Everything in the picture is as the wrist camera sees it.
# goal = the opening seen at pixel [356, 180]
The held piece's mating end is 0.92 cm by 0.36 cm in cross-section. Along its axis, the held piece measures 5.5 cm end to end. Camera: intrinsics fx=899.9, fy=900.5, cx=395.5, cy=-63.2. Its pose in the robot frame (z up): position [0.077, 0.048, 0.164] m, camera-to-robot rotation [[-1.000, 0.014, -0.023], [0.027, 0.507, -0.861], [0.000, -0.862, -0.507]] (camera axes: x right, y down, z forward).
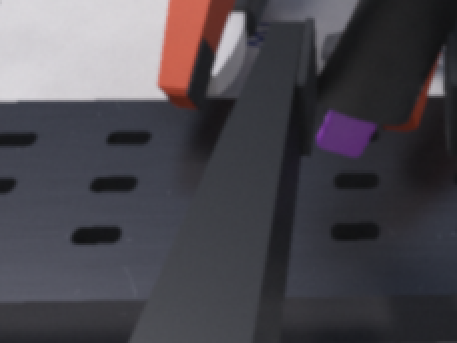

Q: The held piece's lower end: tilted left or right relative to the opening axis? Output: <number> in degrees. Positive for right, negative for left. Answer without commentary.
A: -20.8

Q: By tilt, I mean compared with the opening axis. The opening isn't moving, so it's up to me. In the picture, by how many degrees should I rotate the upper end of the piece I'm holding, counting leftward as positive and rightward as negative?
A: 20.8°

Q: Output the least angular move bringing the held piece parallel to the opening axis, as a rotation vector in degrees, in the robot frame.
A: [5, 21, 0]

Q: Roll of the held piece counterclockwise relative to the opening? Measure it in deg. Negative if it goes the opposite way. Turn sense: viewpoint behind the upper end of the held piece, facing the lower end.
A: -1.1

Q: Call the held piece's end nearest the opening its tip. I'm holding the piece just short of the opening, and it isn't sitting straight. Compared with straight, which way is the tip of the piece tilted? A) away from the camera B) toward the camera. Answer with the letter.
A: A

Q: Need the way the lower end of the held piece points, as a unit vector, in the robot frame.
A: [0.36, -0.09, -0.93]

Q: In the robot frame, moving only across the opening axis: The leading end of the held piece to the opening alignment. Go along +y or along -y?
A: -y

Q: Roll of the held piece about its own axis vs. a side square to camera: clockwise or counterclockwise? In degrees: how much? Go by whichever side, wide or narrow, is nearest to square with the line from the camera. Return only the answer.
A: counterclockwise, 16.8°

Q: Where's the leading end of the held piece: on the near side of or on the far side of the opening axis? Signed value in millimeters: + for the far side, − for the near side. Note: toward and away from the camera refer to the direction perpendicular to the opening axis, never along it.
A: -15

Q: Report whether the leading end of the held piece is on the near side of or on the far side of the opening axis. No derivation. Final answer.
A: near side

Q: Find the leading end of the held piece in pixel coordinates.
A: (338, 146)

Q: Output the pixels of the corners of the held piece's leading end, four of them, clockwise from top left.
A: (317, 134), (360, 146), (359, 159), (316, 147)

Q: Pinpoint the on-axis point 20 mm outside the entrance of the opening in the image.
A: (354, 112)

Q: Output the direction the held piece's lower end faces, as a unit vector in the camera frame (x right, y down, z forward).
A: [-0.36, 0.76, 0.54]

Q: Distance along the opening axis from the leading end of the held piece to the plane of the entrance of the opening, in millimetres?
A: 25 mm

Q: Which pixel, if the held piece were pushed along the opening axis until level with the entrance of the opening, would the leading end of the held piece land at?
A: (342, 235)

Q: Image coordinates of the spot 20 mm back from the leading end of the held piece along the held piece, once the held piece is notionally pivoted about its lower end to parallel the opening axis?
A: (334, 65)

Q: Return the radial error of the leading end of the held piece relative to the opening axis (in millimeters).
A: 16 mm
